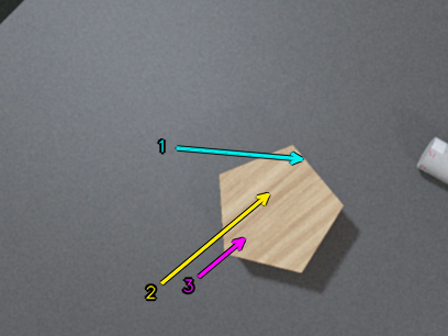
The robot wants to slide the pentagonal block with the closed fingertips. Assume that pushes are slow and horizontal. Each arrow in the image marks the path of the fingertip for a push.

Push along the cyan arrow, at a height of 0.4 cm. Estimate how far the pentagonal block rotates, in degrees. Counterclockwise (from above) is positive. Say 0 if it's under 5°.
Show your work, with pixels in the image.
The push goes from (177, 148) to (300, 159).
In the image, it goes mostly right.
The center of mass is at (278, 211).
The push's line passes above the center of mass.
Pushing right, above the center of mass, turns it clockwise.
Answer: -20
